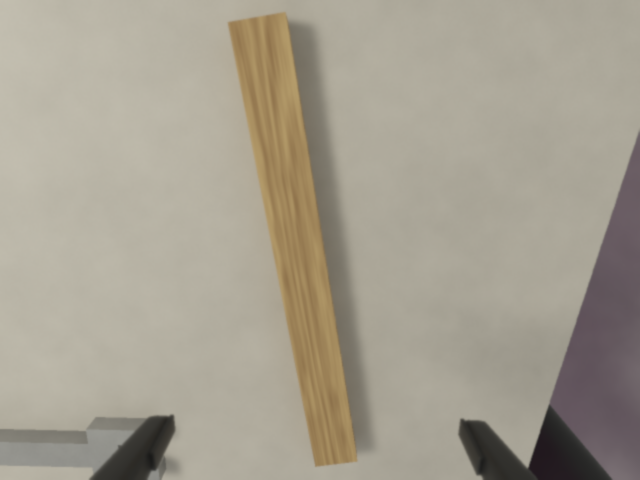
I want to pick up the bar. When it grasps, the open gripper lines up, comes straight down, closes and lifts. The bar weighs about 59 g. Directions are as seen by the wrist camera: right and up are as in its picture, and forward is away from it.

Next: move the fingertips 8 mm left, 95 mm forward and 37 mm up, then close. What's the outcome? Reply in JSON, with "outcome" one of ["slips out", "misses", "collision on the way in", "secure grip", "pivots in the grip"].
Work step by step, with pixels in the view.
Open fingertips: (225, 269) and (379, 272)
Their height above the table: 17 mm
Way in: clear.
Between the pads: nothing. They close 3 mm short of it.
Answer: {"outcome": "misses"}
